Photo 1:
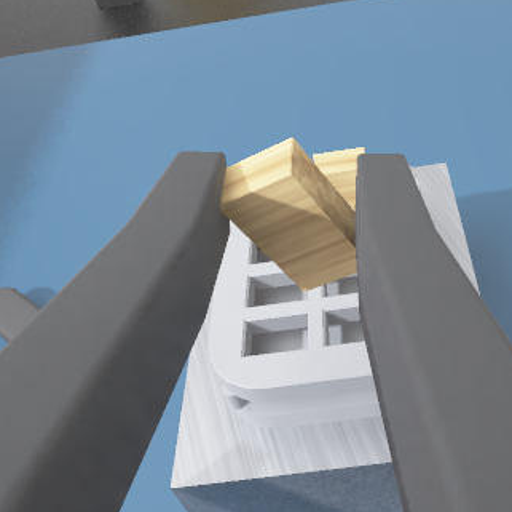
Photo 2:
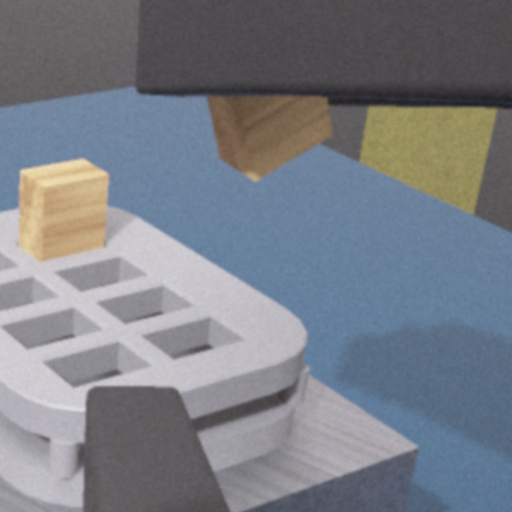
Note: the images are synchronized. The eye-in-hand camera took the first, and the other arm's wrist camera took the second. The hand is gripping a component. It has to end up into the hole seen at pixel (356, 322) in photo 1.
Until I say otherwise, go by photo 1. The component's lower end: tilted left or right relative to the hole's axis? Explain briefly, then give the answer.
Lower end at [337, 261]
20 mm back along its center line: [282, 201]
If it were straight, that would be at [320, 188]
The difference has a component of 40.4 px left
At about 5.53 px/mm, that's 40.4 / 5.53 = 7.3 mm
Its back end leans asin(7.3 / 20) = 21° that way, so its lower end points right
=> right
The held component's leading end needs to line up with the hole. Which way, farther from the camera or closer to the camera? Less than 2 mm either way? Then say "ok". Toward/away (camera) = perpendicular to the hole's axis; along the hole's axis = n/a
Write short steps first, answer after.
Photo 1: lower end at [337, 261], hole at [356, 322]
Photo 2: lower end at [275, 148], hole at [193, 334]
Let g be the gap along the axis, d the offset away from photo 1's camera, and s the offset to the right in photo 1
s ≈ -1.1 mm
In photo 1 it looks 12.4 mm out along the axis: 0.6 g + 0.8 d = 12.4
In photo 2 it looks 30.7 mm out along the axis: 0.89 g + 0.32 d + 0.34 s = 30.7
Solving: g = 40.2 mm, d = -14.6 mm
=> farther
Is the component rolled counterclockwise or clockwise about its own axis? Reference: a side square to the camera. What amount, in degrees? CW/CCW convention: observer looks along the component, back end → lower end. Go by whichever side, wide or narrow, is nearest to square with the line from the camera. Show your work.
Across its lower end, its midline runs from [305, 273] to [371, 248]
Square to the camera, that would run from [309, 287] to [365, 235]
So it's rolled about 31° clockwise
=> clockwise, 31°
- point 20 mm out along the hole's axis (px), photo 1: [345, 271]
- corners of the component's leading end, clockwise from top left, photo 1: [306, 255], [370, 230], [372, 267], [305, 292]
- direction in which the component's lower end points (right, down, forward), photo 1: [0.50, 0.62, 0.60]
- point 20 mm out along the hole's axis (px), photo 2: [204, 233]
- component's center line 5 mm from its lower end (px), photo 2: [271, 122]
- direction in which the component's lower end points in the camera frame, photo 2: [0.26, 0.69, 0.68]
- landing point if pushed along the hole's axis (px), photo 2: [246, 368]
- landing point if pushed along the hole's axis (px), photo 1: [363, 371]
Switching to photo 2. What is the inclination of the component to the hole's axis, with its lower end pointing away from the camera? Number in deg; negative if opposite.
16
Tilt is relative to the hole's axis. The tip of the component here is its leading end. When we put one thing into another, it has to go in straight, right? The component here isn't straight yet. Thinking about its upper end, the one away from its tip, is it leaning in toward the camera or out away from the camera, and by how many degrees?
In toward the camera, 16 degrees.
